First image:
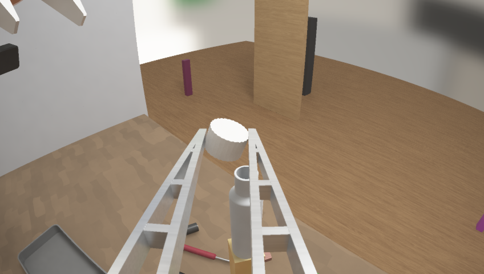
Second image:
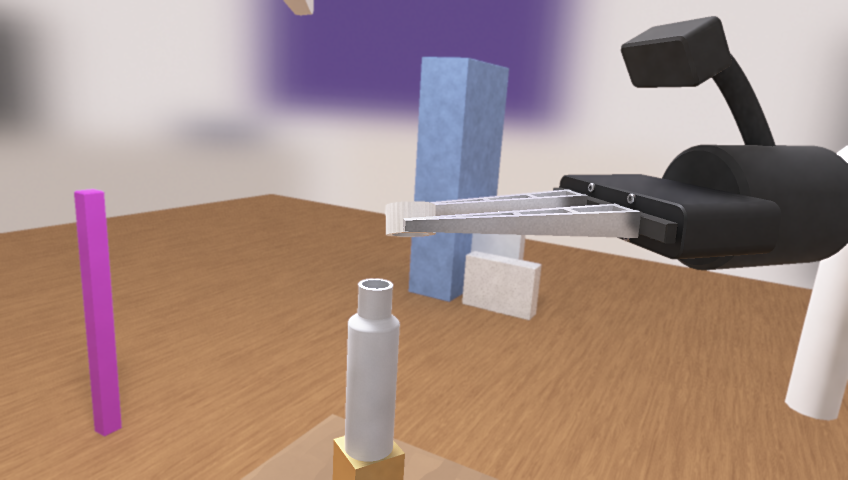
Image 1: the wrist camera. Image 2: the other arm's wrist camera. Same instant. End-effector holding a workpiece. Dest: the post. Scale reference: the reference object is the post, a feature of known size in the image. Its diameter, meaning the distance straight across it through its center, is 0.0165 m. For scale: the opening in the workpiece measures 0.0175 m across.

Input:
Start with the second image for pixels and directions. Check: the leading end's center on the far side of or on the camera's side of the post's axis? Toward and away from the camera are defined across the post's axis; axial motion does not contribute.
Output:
camera's side
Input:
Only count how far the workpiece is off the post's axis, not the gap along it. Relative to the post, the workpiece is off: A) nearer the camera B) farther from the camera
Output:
A
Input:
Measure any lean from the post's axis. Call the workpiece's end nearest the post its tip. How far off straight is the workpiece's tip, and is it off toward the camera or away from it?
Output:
19.3°, toward the camera
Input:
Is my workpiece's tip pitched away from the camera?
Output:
No.
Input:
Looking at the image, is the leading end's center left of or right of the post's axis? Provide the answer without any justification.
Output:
right
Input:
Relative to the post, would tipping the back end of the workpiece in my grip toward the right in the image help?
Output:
Yes
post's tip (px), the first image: (246, 172)
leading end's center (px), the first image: (222, 148)
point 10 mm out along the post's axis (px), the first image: (246, 160)
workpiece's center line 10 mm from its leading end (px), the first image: (228, 134)
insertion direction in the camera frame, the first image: [0.00, 0.85, 0.53]
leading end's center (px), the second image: (411, 234)
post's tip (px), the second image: (375, 284)
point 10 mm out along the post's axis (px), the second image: (376, 264)
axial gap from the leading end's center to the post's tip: 28 mm
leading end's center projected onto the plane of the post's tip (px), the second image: (407, 292)
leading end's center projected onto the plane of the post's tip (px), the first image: (225, 184)
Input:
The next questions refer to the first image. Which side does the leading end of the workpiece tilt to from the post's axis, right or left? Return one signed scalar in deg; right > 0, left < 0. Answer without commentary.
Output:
-19.6
